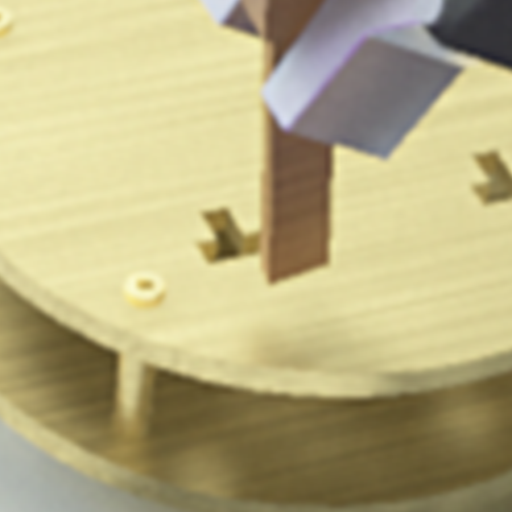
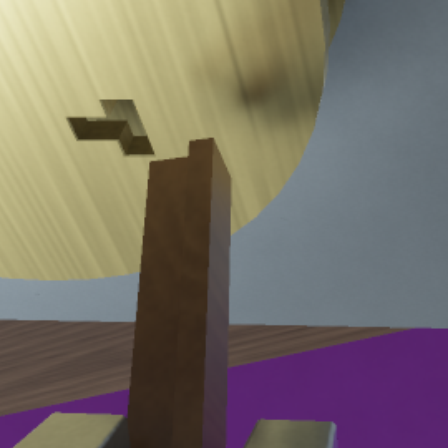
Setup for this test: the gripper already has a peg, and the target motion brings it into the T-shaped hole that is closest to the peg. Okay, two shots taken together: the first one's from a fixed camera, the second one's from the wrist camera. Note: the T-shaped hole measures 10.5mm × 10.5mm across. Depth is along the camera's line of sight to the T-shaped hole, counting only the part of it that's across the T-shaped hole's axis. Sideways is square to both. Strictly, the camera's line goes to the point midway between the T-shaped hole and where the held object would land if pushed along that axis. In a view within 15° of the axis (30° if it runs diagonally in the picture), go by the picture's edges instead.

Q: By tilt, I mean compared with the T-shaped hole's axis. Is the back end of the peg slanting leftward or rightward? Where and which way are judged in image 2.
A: It slants rightward.
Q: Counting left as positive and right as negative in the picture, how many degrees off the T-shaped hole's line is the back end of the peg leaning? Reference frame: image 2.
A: -14°
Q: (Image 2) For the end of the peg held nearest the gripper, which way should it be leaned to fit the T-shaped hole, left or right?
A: left
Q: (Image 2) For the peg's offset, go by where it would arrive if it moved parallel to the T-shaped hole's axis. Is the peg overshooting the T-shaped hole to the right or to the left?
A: right
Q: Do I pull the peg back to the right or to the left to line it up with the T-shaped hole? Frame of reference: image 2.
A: left
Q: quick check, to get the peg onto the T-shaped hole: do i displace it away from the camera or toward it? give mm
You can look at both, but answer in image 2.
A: away from the camera, 9 mm
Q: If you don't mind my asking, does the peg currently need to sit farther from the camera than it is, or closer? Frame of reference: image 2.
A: farther
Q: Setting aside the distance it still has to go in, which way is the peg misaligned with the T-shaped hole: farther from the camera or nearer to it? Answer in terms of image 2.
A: Nearer
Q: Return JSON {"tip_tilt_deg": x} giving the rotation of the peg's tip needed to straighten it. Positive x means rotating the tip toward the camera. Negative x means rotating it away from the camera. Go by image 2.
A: {"tip_tilt_deg": -3}
